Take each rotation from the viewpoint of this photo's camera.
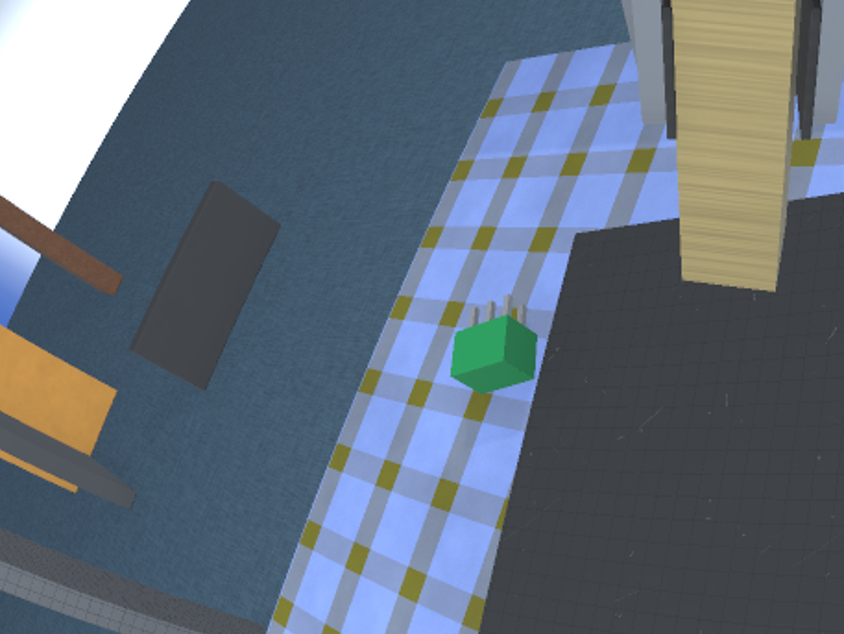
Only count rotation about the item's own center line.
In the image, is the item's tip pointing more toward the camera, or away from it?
away
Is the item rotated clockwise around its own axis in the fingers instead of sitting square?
yes
